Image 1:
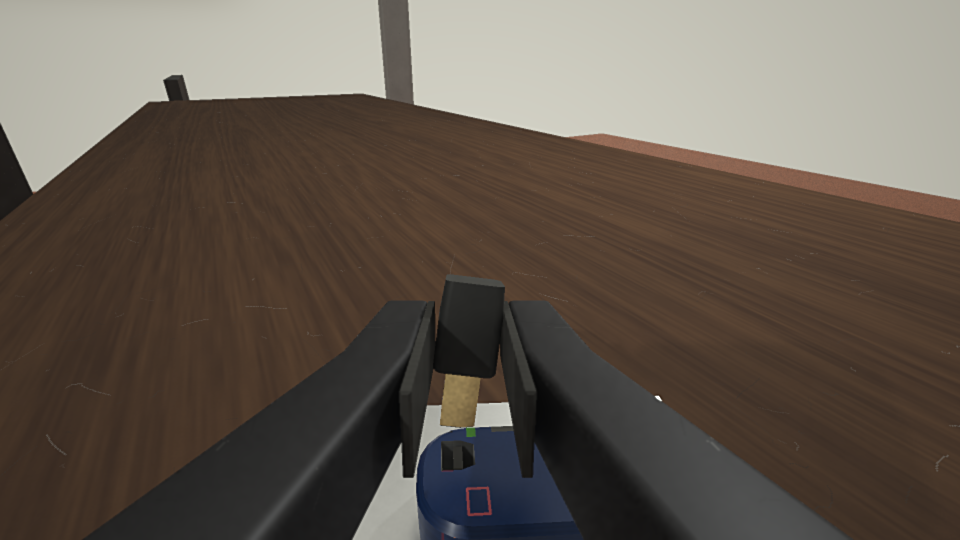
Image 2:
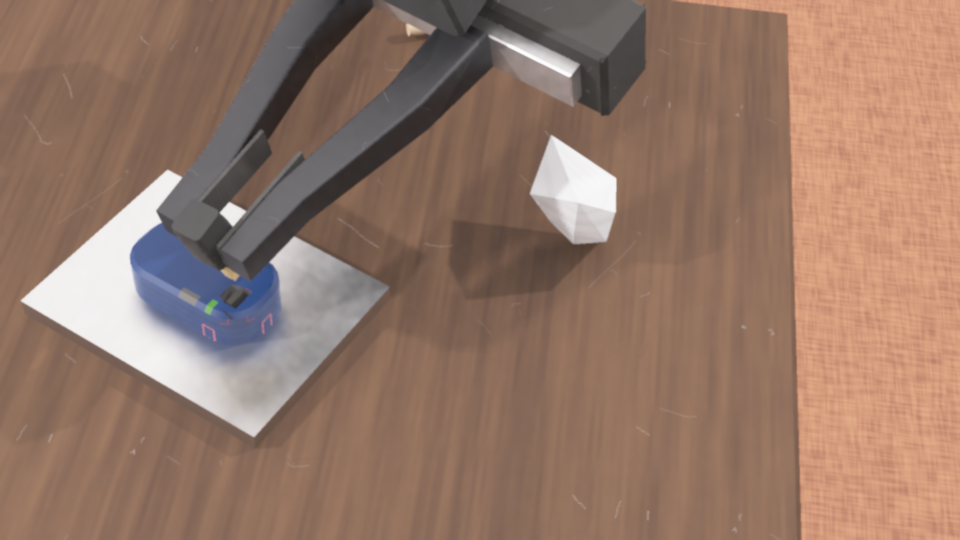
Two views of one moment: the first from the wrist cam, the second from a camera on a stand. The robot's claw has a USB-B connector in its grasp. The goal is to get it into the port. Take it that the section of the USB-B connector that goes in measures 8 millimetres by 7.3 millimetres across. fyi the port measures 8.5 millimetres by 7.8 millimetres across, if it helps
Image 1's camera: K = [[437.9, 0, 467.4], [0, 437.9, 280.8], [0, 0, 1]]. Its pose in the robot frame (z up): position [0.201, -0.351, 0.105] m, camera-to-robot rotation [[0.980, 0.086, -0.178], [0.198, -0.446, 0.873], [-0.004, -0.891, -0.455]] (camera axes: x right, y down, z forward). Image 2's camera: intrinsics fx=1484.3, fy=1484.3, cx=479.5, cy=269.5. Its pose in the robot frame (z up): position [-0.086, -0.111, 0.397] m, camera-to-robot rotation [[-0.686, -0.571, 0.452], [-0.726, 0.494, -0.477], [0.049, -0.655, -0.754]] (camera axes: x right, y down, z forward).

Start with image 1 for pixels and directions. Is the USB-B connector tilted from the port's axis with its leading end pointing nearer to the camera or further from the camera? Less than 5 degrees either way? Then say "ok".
nearer

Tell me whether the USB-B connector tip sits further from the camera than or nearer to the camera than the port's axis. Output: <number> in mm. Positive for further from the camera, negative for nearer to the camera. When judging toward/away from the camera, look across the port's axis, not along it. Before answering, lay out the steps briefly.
Image 1: leading end at [457, 419], port at [457, 454]
Image 2: leading end at [234, 267], port at [234, 295]
Let g be the gap along the axis, d the offset away from image 1's camera, and s the offset to the right in image 1
s ≈ 0.0 mm
In image 1 it looks 7.1 mm out along the axis: 0.66 g + 0.75 d = 7.1
In image 2 it looks 9.1 mm out along the axis: 0.65 g - 0.55 d + 0.53 s = 9.1
Solving: g = 12.6 mm, d = -1.6 mm
Answer: -1.6

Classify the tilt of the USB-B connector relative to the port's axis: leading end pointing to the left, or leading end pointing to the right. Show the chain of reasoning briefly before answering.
Leading end at [457, 419]
30 mm back along its center line: [474, 283]
If it were straight, that would be at [454, 299]
The difference has a component of 21.1 px to the right
At about 5.05 px/mm, that's 21.1 / 5.05 = 4.2 mm
Its back end leans asin(4.2 / 30) = 8° that way, so its leading end points to the left
Answer: left

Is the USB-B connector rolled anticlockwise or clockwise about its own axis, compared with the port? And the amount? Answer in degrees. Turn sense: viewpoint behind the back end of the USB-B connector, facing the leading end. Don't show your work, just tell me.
clockwise, 3 degrees
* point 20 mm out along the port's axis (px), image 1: [456, 388]
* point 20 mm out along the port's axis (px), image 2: [229, 254]
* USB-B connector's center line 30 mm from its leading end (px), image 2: [195, 220]
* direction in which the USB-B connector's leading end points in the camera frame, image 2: [0.25, 0.47, 0.85]
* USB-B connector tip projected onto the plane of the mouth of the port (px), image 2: [237, 292]
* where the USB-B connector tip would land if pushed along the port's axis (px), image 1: [457, 460]

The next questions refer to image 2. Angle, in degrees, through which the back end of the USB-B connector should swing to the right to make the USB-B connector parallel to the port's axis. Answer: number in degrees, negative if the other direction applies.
+19

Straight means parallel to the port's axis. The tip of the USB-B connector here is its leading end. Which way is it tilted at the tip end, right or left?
right
